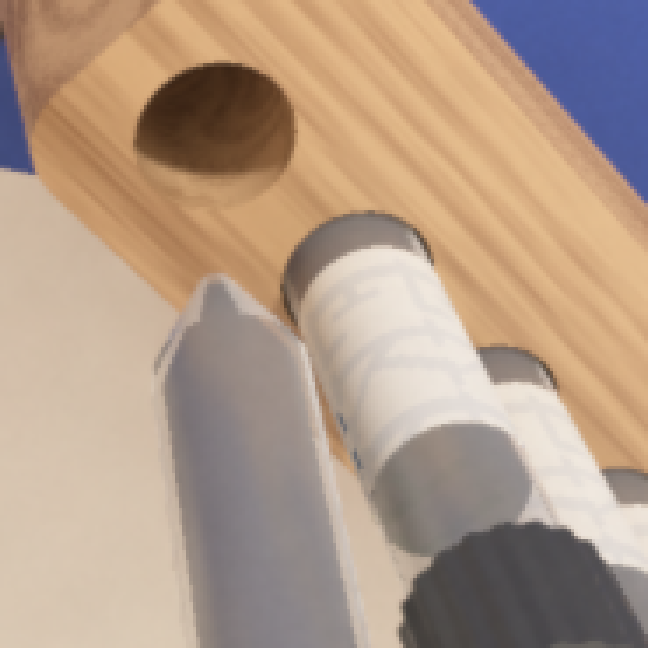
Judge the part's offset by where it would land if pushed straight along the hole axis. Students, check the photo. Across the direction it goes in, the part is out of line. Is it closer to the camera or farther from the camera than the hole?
Farther
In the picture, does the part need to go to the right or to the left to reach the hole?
It needs to go to the right.
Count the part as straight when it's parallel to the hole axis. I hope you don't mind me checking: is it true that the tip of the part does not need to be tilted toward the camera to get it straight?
Yes
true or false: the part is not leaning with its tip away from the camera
true
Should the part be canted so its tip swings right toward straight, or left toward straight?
Left
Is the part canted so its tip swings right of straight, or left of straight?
Right
